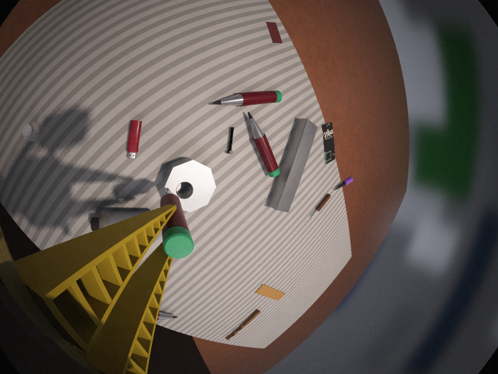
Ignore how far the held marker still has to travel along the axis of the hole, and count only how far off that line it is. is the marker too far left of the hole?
yes
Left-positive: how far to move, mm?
-19.1 mm
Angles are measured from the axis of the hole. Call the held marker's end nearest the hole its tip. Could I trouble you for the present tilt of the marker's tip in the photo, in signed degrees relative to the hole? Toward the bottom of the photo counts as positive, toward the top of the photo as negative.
-3°
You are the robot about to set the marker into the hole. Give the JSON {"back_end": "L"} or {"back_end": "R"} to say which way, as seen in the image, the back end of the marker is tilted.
{"back_end": "L"}
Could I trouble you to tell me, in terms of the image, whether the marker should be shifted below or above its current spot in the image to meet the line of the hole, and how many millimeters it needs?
Below, 5.3 mm
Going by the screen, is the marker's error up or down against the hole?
The error is up on the screen.
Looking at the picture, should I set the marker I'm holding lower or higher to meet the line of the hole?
lower
